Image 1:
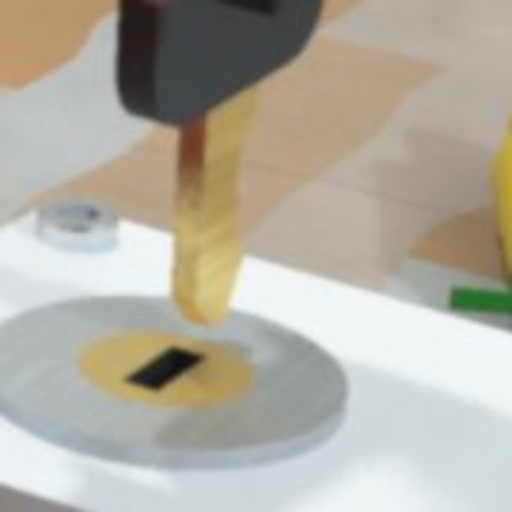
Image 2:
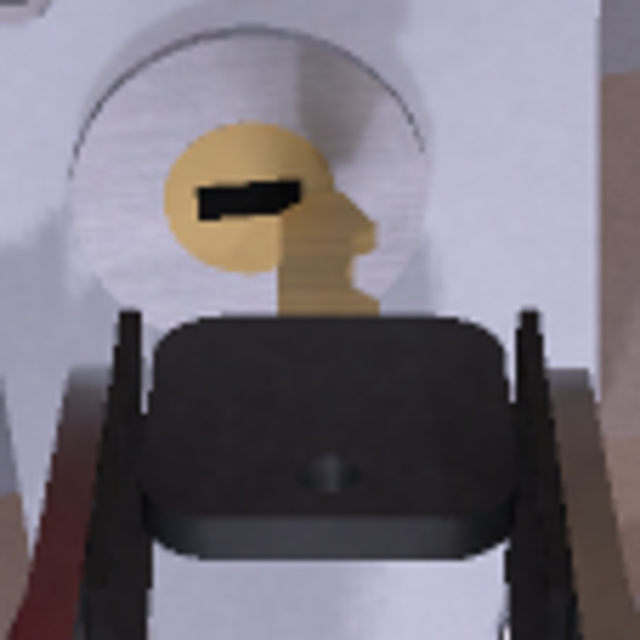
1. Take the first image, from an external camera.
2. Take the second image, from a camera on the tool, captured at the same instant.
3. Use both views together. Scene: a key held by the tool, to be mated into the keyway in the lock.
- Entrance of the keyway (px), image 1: (165, 369)
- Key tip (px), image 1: (206, 318)
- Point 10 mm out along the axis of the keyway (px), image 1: (178, 244)
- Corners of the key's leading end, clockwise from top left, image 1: (185, 319), (200, 309), (226, 317), (211, 328)
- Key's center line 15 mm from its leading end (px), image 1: (217, 133)
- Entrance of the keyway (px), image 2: (250, 199)
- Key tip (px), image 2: (330, 206)
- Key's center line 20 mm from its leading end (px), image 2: (329, 346)
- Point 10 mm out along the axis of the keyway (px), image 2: (255, 266)
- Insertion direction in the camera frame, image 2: [-0.05, -0.59, 0.81]
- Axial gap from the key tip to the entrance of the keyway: 2.0 mm
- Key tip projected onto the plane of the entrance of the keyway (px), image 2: (328, 193)
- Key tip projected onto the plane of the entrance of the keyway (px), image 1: (203, 343)
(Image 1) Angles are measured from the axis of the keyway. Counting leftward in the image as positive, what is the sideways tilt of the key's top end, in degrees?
3°
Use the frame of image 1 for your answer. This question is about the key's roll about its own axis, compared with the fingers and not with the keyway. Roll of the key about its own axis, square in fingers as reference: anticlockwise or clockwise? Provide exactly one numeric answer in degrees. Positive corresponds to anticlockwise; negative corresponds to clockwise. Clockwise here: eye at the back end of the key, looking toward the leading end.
0
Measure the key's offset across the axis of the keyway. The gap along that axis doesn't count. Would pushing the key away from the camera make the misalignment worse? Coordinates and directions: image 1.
Yes
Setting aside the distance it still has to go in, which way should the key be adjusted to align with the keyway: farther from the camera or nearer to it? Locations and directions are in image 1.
Nearer
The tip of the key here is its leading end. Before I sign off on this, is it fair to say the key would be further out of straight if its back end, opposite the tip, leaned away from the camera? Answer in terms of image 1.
No
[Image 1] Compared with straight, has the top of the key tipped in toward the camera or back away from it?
It has tipped 3 degrees in toward the camera.
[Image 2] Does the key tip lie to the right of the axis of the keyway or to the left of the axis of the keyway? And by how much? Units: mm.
Right, 6.1 mm
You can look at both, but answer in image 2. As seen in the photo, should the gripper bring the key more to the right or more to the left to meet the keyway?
It should bring it more to the left.
